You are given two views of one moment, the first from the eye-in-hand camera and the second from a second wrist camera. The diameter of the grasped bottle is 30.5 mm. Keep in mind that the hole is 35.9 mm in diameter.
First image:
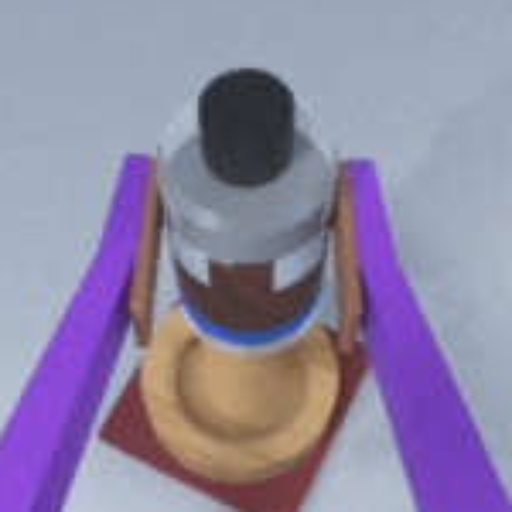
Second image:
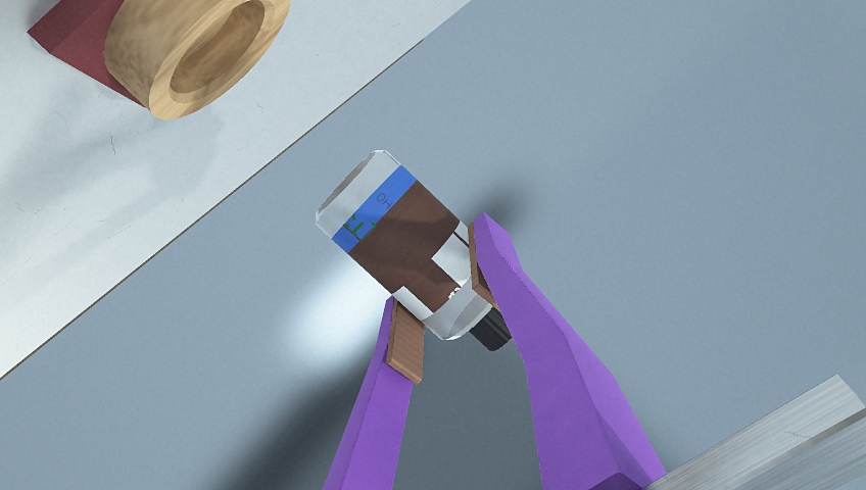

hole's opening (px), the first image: (239, 373)
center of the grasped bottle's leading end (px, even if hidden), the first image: (250, 295)
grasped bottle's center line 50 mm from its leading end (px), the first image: (247, 167)
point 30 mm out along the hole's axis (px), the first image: (240, 331)
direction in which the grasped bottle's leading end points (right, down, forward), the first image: [0.02, 0.52, 0.85]
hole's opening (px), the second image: (224, 52)
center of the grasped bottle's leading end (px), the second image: (346, 182)
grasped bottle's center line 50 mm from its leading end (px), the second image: (466, 295)
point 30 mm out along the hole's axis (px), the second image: (300, 128)
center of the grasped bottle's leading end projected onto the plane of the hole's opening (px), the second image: (220, 58)
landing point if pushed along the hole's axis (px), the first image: (247, 374)

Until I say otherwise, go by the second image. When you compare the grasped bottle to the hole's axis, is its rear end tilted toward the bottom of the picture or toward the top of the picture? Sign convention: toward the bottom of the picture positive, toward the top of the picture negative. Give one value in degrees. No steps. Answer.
-1.5

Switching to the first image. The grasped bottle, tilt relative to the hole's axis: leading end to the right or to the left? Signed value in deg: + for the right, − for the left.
+1.3

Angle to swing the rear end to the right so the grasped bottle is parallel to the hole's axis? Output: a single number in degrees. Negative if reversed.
+1.3
